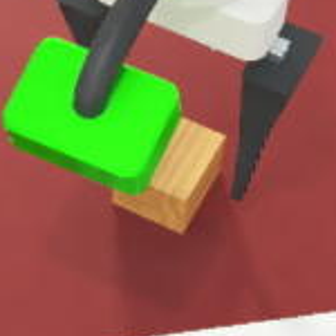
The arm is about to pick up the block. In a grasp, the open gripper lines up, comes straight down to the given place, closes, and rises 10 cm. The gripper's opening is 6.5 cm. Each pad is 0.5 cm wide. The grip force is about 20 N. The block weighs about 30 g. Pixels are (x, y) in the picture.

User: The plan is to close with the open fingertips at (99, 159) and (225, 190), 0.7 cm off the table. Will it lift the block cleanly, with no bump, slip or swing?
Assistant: Yes
